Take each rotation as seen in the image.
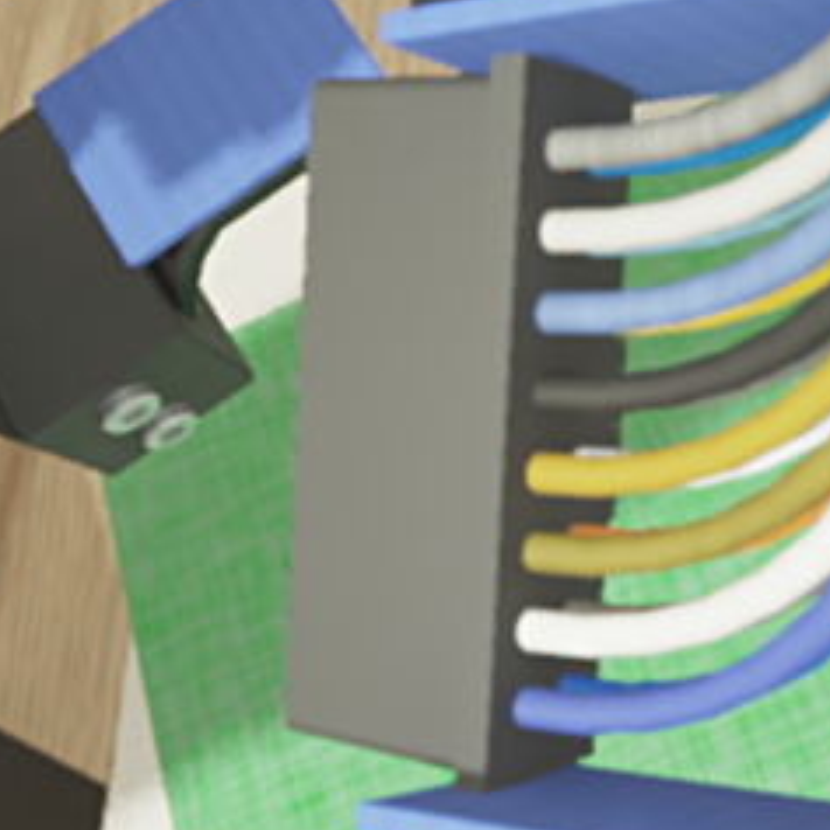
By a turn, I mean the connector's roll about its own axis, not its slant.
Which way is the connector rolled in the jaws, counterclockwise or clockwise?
counterclockwise
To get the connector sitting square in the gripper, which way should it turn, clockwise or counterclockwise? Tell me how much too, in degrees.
5° clockwise
